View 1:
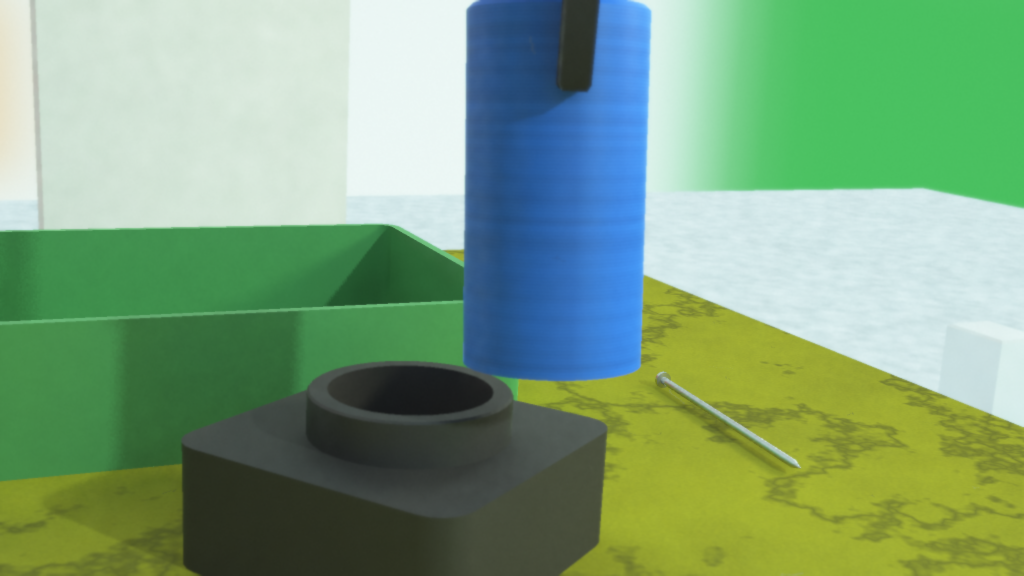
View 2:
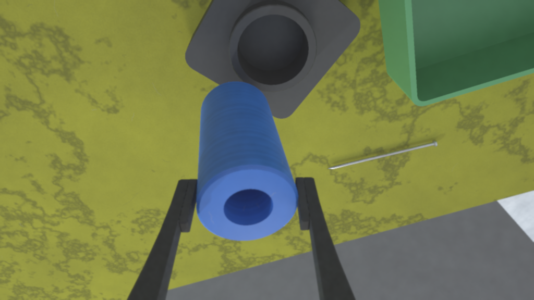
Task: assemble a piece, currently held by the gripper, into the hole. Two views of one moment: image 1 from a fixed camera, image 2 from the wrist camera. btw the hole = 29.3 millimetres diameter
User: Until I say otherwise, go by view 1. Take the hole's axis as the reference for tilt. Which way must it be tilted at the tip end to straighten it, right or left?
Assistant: left
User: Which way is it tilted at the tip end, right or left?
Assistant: right
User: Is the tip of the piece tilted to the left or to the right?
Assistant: The tip is tilted to the right.
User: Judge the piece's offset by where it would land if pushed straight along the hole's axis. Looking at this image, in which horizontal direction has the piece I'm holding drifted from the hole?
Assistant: To the right.
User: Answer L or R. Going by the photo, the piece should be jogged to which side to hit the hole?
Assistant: L
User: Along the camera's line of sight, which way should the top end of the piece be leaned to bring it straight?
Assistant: Toward the camera
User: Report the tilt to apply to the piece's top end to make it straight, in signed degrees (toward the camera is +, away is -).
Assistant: +4.7°
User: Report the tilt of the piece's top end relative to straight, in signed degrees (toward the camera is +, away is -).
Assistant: -4.7°
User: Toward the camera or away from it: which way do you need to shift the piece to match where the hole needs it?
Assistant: Away
